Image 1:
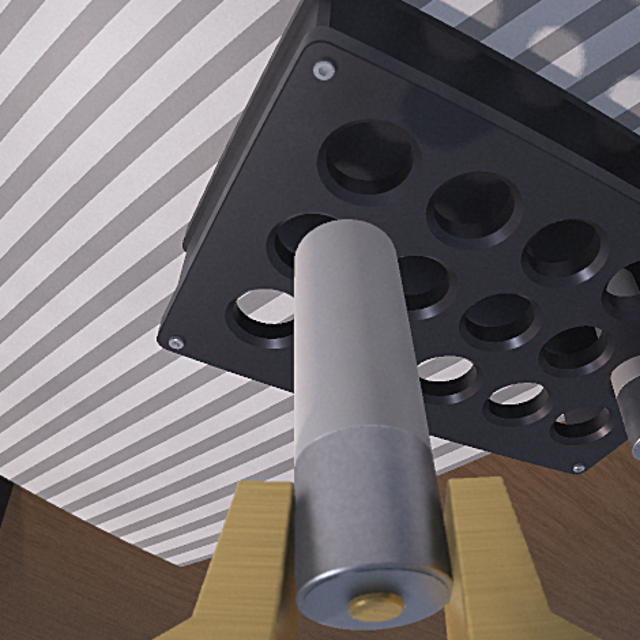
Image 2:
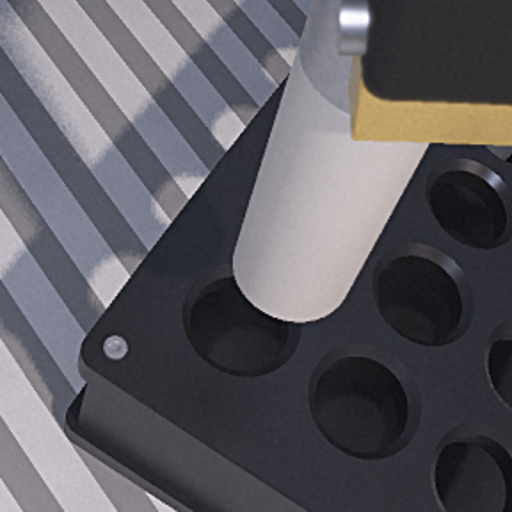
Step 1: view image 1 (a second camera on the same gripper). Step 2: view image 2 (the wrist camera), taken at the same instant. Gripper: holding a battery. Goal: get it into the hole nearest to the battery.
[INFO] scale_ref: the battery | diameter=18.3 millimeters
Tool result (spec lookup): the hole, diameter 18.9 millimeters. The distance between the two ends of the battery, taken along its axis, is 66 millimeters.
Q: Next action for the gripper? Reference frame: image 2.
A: Swing the battery's back end 5 degrees right and 4 degrees down in the image, pivoting on its tip. Shift the battery 0.48 cm up in the image. Then slide it straight in.
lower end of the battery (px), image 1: [345, 260]
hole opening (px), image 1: [369, 164]
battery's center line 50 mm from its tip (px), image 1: [366, 497]
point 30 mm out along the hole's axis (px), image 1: [372, 257]
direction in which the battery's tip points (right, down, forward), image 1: [-0.05, -0.57, 0.82]
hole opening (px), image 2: [242, 318]
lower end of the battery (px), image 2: [291, 269]
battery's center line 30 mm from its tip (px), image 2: [342, 148]
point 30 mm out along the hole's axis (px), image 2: [290, 243]
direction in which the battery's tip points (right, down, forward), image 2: [-0.18, 0.41, 0.89]
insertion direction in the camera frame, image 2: [-0.26, 0.34, 0.90]
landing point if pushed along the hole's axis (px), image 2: [242, 343]
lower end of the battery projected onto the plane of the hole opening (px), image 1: [347, 165]
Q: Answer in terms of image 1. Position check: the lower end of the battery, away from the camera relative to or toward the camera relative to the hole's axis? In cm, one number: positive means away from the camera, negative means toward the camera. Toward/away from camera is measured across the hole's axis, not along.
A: 0.01
